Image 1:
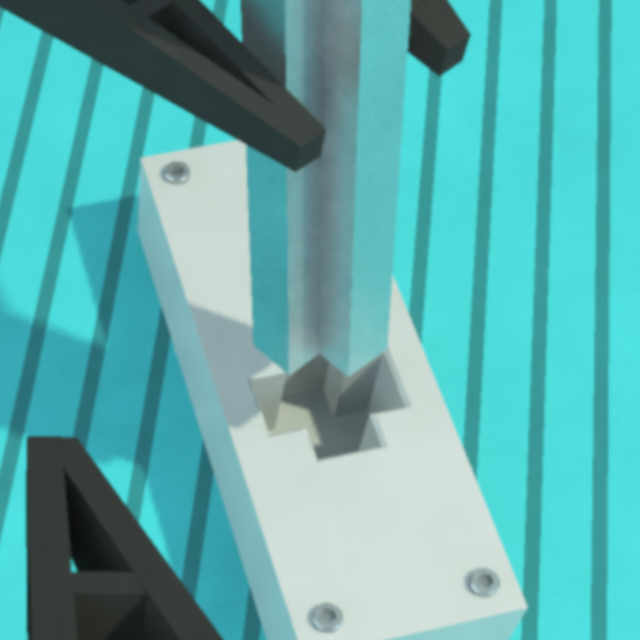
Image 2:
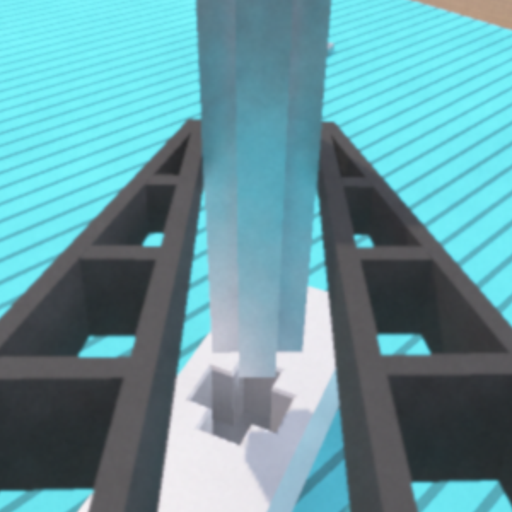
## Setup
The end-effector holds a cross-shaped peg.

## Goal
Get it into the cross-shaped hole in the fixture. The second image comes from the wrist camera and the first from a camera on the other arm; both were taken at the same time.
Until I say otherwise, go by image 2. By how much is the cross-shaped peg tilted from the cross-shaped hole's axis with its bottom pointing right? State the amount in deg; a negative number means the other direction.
-1
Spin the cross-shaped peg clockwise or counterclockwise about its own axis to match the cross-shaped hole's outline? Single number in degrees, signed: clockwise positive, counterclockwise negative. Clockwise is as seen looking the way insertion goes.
25
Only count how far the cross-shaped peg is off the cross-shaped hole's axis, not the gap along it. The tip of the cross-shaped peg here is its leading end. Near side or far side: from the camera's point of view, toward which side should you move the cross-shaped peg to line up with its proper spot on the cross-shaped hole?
Far side
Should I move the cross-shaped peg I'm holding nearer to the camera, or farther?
I should move it farther.
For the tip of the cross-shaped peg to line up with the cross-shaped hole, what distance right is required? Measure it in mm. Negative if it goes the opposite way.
-4
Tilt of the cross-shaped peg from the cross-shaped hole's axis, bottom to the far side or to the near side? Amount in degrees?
9° to the far side
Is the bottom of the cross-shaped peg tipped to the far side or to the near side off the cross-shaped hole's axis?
Far side
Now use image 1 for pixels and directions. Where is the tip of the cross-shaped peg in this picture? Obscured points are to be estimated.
(321, 324)
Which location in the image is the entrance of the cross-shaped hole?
(328, 390)
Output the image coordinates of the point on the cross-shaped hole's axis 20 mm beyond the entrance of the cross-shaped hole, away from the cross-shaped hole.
(344, 325)
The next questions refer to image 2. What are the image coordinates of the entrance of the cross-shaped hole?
(241, 397)
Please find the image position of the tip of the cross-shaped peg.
(257, 337)
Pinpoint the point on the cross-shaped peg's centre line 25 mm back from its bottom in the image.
(259, 267)
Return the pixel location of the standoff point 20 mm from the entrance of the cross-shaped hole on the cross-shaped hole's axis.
(240, 340)
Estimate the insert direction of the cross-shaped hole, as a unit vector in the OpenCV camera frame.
[-0.03, 0.89, 0.46]
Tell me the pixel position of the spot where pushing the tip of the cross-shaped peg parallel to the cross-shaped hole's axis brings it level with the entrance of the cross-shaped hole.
(258, 402)
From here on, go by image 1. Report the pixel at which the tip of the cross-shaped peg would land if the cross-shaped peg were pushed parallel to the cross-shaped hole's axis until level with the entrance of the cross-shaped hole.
(304, 397)
